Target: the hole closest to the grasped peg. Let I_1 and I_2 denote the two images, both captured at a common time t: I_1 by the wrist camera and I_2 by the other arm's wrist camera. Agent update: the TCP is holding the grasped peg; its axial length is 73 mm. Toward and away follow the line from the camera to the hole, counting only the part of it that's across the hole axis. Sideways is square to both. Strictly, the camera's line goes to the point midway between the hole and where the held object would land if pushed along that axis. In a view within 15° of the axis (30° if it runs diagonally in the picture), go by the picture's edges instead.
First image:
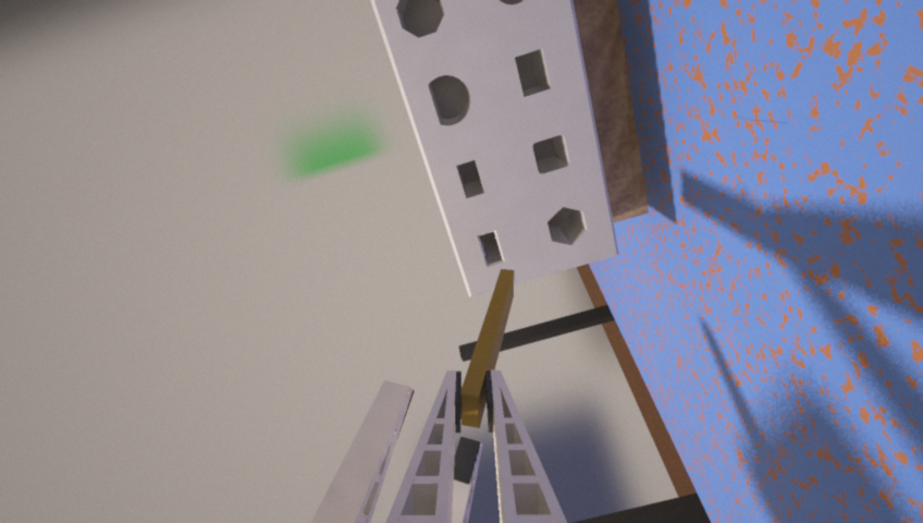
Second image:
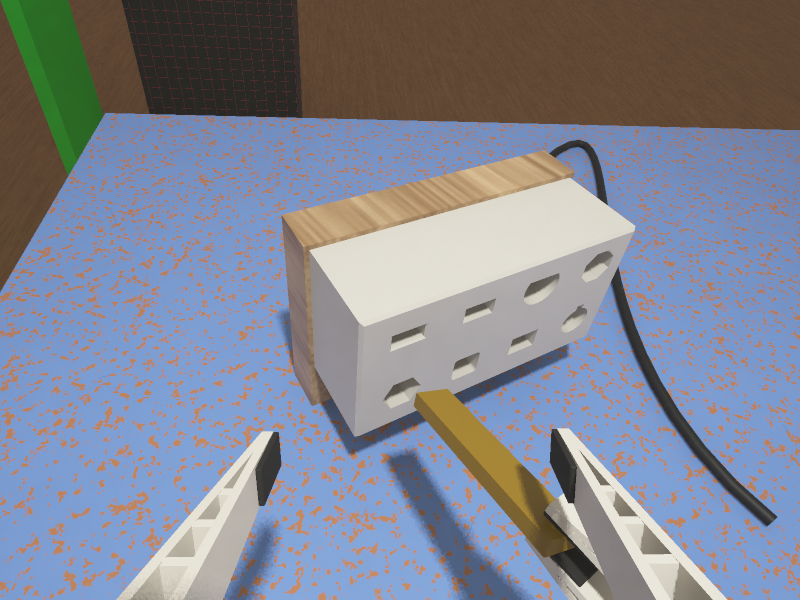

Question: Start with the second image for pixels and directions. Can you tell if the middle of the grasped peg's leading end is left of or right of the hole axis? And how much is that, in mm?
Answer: 7.0 mm left

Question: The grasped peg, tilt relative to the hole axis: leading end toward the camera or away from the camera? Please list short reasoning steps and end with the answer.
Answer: If it were straight, the grasped peg would be seen about 63° from end-on
It's seen about 47° from end-on
Its tail end leans 63 - 47 = 16° toward the camera, so its leading end points away from the camera
Answer: Away

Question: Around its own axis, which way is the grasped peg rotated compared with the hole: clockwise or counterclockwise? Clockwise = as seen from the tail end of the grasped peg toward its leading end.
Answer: Clockwise
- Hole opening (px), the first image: (491, 248)
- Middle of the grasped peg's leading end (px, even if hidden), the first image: (507, 282)
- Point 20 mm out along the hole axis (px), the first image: (495, 265)
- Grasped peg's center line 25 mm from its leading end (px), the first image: (497, 316)
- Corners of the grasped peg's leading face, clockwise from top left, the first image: (502, 269), (513, 270), (512, 295), (501, 294)
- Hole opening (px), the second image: (409, 337)
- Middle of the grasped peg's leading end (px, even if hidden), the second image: (430, 396)
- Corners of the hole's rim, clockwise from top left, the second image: (393, 337), (426, 324), (424, 337), (391, 349)
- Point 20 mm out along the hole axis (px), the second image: (435, 372)
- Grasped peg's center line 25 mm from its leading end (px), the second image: (467, 437)
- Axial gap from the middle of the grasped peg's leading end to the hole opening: 26.7 mm
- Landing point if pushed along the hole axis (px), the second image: (395, 347)
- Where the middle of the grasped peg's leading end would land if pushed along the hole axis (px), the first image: (500, 258)

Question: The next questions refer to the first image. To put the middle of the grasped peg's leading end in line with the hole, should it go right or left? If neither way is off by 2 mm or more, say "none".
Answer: Left

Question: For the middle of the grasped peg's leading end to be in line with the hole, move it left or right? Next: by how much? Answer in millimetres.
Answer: 3.1 mm left
